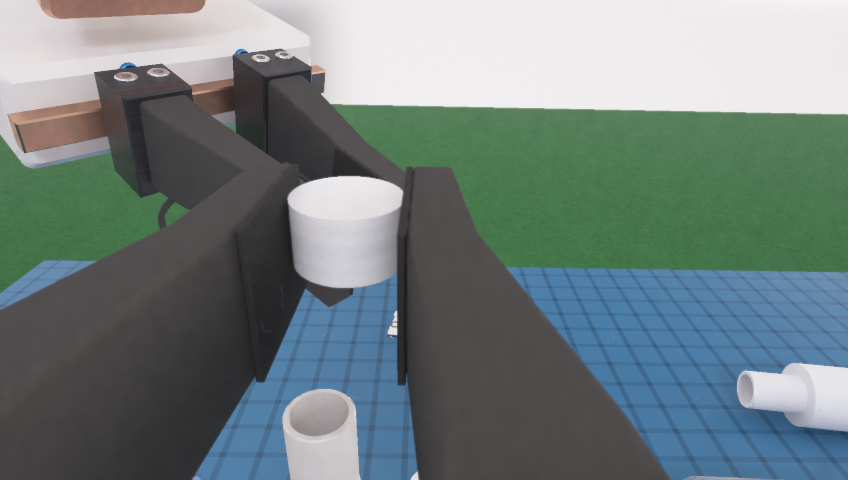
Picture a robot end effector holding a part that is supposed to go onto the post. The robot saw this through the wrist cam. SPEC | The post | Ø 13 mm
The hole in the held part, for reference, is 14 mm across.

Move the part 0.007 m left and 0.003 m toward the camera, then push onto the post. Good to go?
Yes. It's already straight, so go ahead.
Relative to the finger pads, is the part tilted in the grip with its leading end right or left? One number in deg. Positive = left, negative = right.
+0.8
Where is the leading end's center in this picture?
(349, 260)
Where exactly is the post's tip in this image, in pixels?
(319, 413)
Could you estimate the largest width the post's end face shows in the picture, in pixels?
74 px
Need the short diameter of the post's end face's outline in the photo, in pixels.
52 px
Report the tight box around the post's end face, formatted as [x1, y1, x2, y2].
[282, 387, 355, 441]
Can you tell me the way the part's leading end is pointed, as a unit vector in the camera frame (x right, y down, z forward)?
[-0.04, 0.89, 0.46]
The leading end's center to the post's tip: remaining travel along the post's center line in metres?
0.029 m
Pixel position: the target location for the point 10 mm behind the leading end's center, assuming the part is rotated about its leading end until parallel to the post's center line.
(346, 202)
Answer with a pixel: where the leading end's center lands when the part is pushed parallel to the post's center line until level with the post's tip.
(356, 397)
